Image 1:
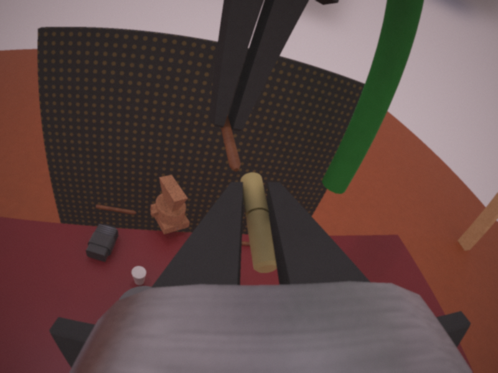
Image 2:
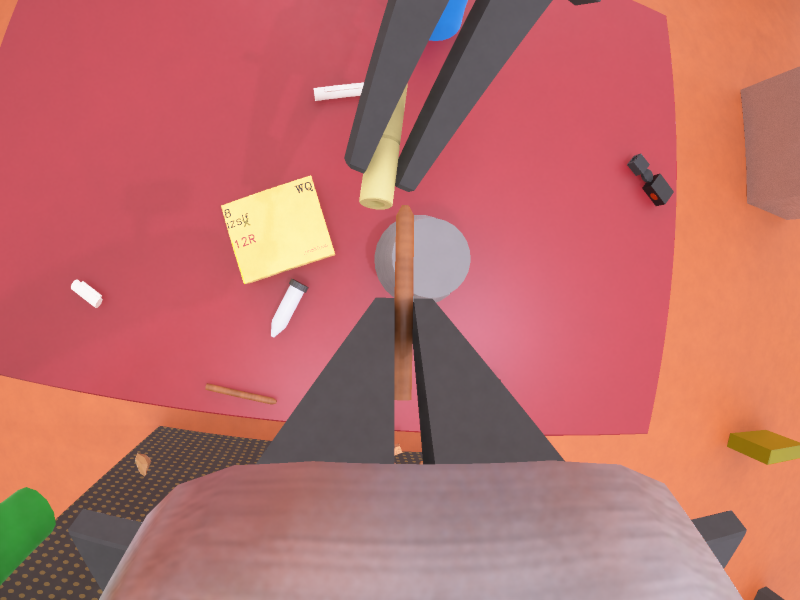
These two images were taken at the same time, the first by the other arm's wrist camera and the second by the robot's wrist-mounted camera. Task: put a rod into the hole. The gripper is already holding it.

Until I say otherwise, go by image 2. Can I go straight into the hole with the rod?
No. Tilt the rod's back end 5° left, pivoting on its leading end. Shift the rod 11.4 mm left and 4.7 mm away from the camera. Then push it straight in.
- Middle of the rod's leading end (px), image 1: [236, 169]
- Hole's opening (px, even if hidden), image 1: [251, 179]
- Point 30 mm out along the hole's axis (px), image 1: [245, 146]
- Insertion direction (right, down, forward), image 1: [0.13, 0.78, -0.62]
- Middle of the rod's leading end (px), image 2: [405, 206]
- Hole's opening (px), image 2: [375, 204]
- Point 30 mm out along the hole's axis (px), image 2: [366, 278]
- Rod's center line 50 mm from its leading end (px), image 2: [403, 338]
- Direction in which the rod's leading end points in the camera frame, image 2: [0.02, -0.99, 0.11]
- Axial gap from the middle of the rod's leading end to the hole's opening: 1.0 mm
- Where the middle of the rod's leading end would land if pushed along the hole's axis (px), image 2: [405, 203]
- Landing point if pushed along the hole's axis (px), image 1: [236, 171]
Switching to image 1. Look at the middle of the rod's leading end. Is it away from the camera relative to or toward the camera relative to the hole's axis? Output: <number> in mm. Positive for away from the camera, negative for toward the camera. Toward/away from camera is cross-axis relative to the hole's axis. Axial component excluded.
-9.5
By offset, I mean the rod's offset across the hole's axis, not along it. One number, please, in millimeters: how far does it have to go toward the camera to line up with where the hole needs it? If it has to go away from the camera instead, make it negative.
-9.5 mm
